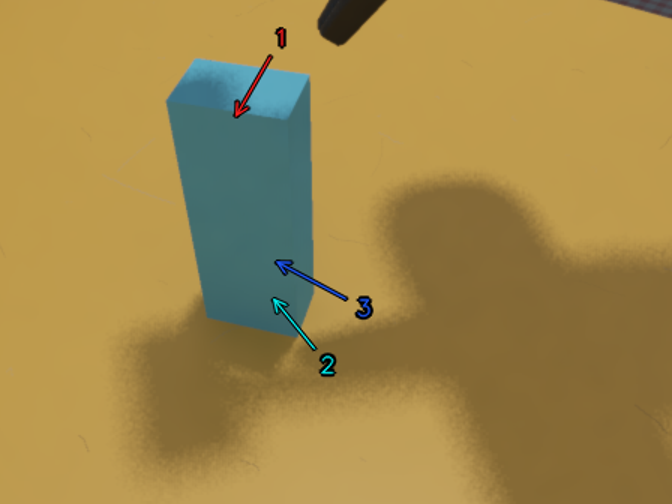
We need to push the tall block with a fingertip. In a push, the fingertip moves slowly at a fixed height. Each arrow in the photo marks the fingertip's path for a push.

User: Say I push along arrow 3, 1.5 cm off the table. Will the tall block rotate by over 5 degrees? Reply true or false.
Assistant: true
